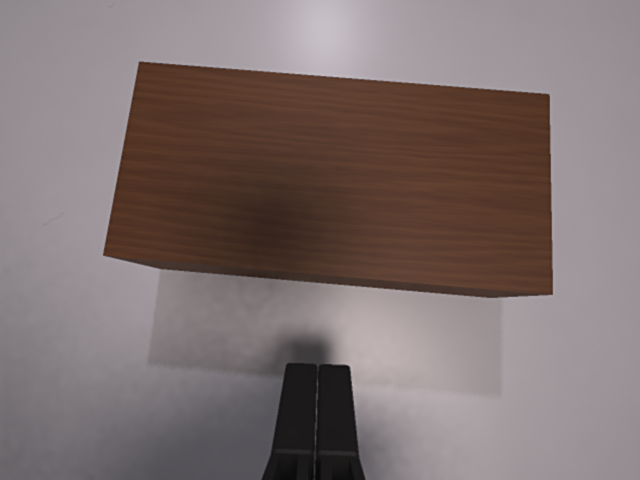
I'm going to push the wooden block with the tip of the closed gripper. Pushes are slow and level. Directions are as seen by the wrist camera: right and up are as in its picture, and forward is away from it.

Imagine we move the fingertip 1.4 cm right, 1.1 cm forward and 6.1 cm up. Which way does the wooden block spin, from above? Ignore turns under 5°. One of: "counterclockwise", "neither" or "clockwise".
counterclockwise
